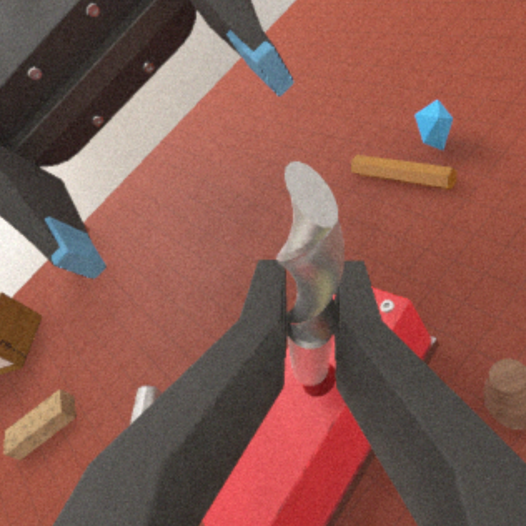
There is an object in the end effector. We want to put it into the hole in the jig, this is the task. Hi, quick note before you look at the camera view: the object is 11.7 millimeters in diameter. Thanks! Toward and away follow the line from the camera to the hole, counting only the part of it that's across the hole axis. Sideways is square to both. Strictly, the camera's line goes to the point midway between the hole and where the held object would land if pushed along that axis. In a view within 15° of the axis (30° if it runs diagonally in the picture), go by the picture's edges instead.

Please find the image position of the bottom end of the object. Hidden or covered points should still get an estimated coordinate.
(310, 368)

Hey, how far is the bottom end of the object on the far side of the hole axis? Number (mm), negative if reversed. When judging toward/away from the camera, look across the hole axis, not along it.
1

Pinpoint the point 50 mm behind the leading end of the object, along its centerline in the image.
(310, 315)

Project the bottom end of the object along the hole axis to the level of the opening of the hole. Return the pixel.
(319, 376)

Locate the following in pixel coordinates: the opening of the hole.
(319, 379)

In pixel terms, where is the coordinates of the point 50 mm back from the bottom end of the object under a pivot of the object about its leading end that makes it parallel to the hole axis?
(221, 284)

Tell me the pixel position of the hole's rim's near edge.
(330, 390)

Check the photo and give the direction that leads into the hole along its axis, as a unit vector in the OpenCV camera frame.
[0.44, 0.51, 0.74]

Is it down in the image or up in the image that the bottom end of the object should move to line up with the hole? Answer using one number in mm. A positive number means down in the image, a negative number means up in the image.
0

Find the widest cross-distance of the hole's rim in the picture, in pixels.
38 px

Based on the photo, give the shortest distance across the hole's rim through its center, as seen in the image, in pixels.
31 px

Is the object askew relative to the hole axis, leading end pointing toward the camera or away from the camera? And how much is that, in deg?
away, 28°

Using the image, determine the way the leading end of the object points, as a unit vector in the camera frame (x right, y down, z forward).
[0.00, 0.36, 0.93]
